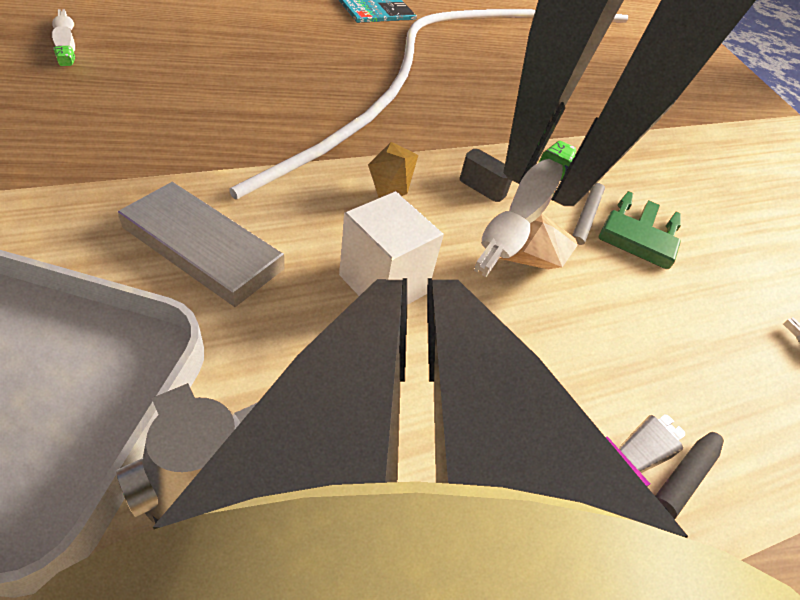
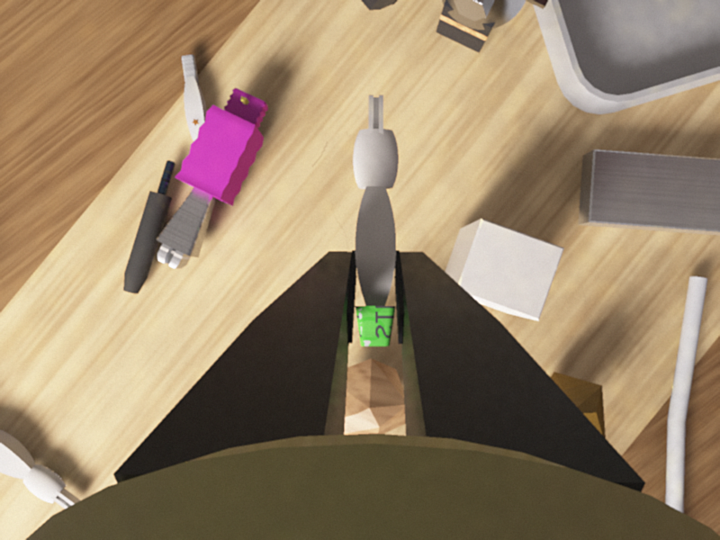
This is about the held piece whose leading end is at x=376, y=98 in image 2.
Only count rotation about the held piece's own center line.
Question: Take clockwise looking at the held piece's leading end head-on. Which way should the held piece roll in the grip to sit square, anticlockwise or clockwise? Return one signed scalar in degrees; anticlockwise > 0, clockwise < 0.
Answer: 0
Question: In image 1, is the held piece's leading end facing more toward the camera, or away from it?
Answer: Toward
